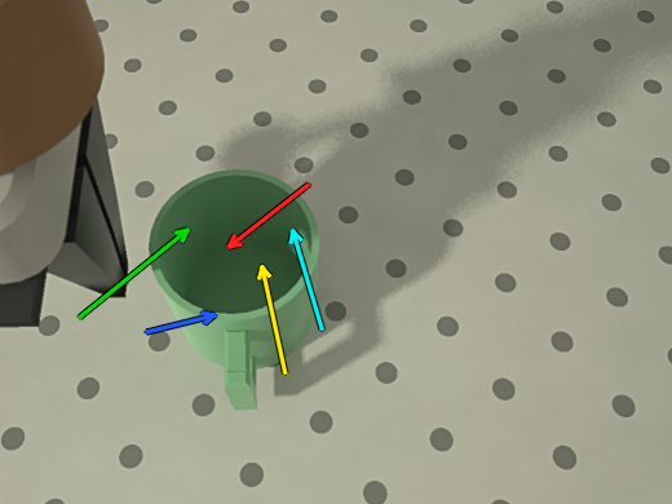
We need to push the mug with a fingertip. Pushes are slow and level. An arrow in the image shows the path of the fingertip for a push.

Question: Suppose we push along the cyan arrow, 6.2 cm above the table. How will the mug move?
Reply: It slides, and turns counterclockwise by about 35° (seen from above).
